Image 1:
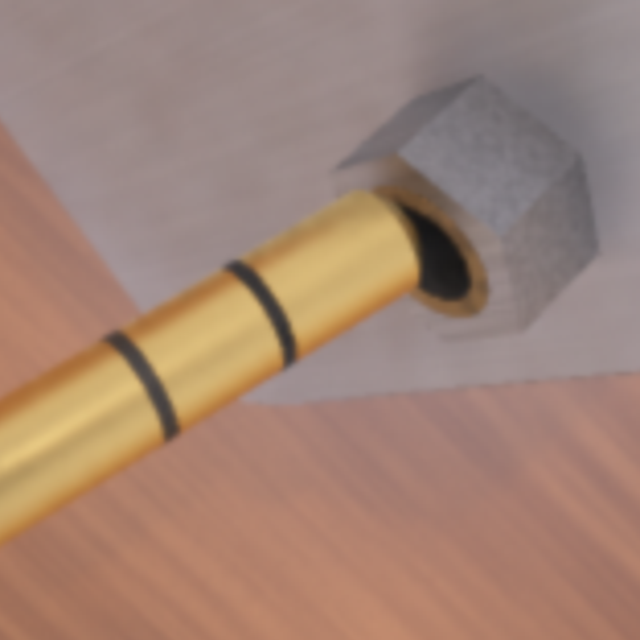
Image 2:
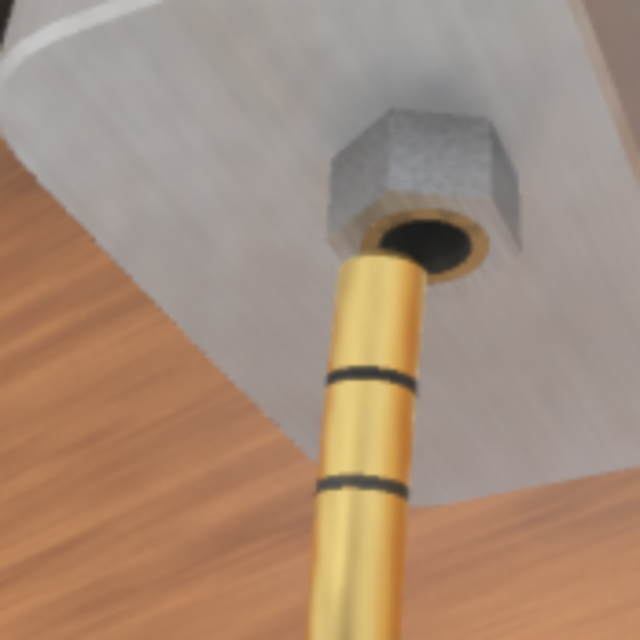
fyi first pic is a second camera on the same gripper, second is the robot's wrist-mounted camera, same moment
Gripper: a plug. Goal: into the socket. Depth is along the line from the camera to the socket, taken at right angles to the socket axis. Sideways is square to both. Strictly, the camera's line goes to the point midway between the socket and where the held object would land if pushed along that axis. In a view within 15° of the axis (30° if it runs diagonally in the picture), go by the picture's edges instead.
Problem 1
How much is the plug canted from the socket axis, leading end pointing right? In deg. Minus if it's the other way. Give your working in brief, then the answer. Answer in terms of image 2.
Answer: Leading end at [384, 262]
20 mm back along its center line: [359, 537]
If it were straight, that would be at [383, 517]
The difference has a component of 26.5 px left
At about 15.18 px/mm, that's 26.5 / 15.18 = 1.7 mm
Its back end leans asin(1.7 / 20) = 5° that way, so its leading end points right
=> 5

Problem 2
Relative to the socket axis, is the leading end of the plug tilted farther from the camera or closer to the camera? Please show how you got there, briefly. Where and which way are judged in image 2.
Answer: If it were straight, the plug would be seen about 54° from end-on
It's seen about 66° from end-on
Its back end leans 66 - 54 = 12° farther from the camera, so its leading end points closer to the camera
=> Closer
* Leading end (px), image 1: [395, 232]
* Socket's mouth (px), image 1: [423, 252]
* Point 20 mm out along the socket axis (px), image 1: [181, 486]
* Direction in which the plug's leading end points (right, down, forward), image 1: [0.81, -0.47, 0.35]
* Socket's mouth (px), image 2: [425, 247]
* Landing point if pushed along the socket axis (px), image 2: [384, 242]
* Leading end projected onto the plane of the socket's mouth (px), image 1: [415, 213]

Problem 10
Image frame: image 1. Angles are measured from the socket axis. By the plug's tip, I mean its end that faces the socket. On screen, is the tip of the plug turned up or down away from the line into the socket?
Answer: down
